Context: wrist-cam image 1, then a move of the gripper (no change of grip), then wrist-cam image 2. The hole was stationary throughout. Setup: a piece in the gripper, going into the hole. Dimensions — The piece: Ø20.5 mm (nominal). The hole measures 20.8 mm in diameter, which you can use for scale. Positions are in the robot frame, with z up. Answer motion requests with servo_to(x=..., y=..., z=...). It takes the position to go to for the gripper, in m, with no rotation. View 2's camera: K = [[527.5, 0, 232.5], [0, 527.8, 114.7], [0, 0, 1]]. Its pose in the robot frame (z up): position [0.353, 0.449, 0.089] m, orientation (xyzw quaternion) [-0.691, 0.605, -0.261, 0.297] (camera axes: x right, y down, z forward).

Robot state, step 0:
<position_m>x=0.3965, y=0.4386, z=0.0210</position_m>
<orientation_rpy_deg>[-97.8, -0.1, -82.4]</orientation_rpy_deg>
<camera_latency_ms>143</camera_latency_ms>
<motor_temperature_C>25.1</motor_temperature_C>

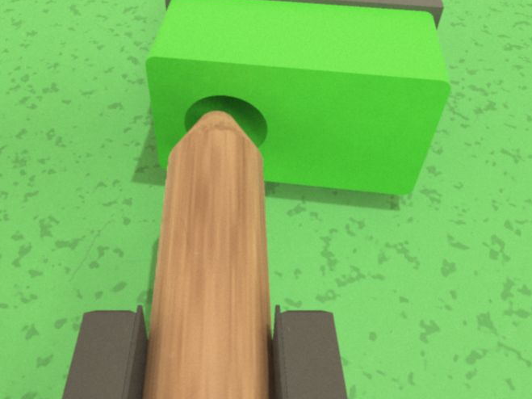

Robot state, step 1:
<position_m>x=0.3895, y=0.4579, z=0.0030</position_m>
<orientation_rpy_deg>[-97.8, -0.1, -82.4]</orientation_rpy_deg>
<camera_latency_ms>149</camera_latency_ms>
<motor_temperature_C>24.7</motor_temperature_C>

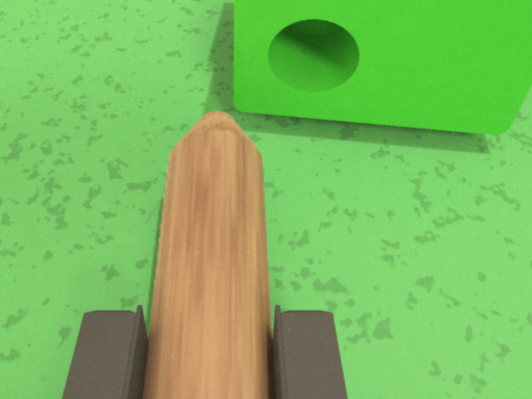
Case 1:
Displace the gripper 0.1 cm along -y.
servo_to(x=0.3895, y=0.4569, z=0.0030)
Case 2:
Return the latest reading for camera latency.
149 ms
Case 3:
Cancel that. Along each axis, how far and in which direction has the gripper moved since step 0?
x=-0.0070, y=0.0193, z=-0.0180
